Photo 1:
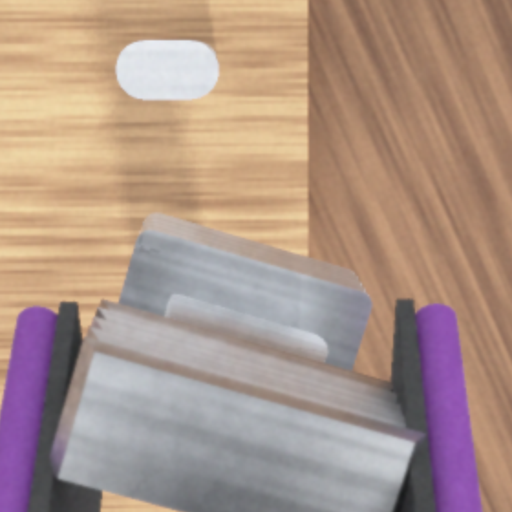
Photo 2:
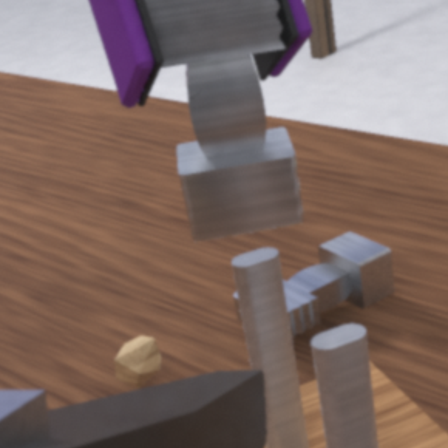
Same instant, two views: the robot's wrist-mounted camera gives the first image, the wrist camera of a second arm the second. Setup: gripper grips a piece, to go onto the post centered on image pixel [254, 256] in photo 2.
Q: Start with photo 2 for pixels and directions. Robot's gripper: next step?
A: Twist the piece 17 degrees anticlockwise, as seen from its rear end. Move the piece 18.9 mm away from the viewer. Then slide it straight on.
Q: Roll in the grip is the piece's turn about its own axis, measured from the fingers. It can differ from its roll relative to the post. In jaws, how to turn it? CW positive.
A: -17°
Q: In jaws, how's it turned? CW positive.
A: +17°
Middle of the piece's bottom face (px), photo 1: [230, 322]
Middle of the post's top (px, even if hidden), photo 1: [174, 446]
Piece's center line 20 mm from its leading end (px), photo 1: [232, 365]
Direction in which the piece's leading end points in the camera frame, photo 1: [-0.06, -0.18, 0.98]
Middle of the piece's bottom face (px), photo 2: [245, 215]
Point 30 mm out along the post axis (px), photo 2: [233, 130]
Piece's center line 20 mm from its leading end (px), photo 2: [228, 119]
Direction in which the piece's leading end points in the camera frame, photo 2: [0.12, 0.84, 0.53]
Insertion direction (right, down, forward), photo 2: [0.12, 0.84, 0.53]
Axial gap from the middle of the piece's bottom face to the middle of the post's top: 18.6 mm
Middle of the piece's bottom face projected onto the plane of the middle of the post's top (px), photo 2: [259, 296]
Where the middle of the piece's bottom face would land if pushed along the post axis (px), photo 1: [228, 292]
